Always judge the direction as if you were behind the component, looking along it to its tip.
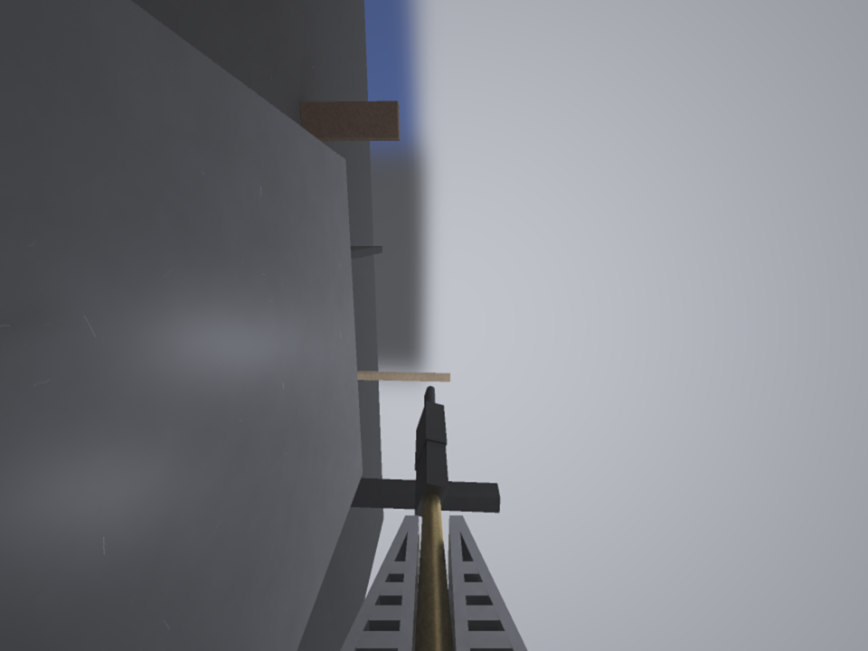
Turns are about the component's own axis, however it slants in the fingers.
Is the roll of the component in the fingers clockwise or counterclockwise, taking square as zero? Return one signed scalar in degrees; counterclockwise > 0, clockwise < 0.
-17
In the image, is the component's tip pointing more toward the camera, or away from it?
Away
